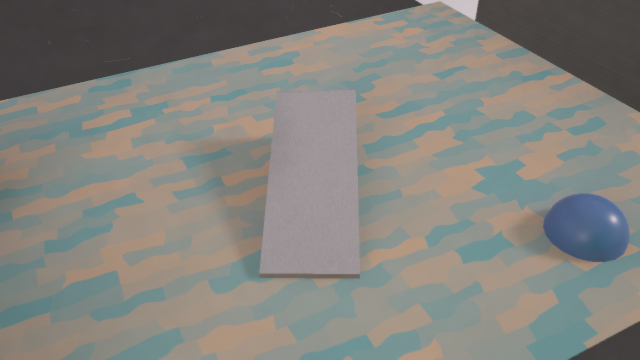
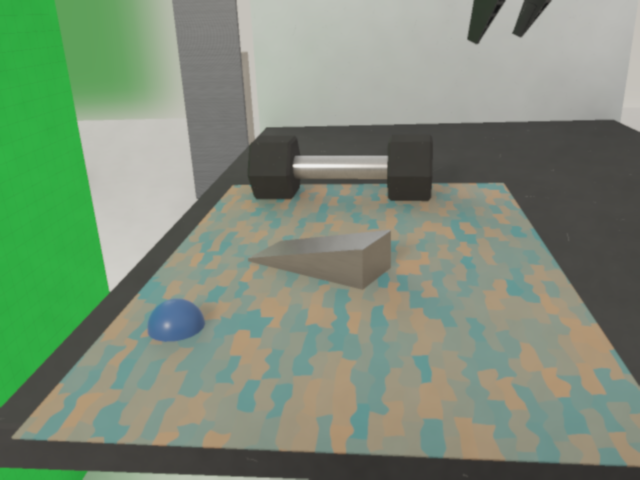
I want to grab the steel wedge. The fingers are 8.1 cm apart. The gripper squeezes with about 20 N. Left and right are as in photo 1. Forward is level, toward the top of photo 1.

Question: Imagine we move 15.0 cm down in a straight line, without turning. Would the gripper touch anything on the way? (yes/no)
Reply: no
